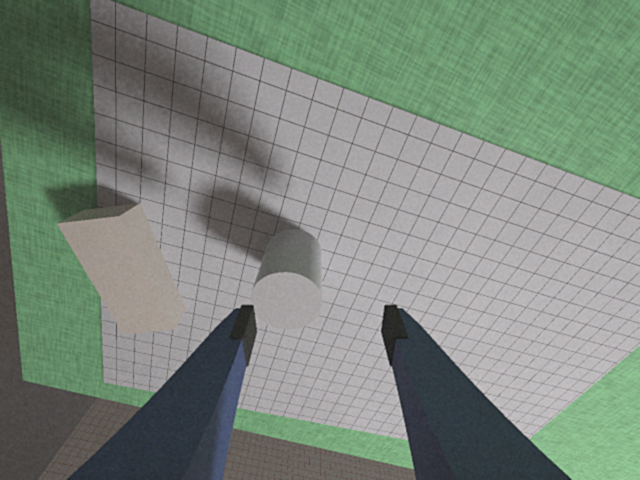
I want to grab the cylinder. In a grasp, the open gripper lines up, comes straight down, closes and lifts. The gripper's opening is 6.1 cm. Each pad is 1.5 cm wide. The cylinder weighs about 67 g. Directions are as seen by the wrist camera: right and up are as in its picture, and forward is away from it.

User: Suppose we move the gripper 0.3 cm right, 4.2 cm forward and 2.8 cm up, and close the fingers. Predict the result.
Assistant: A finger hits the cylinder on the way in.
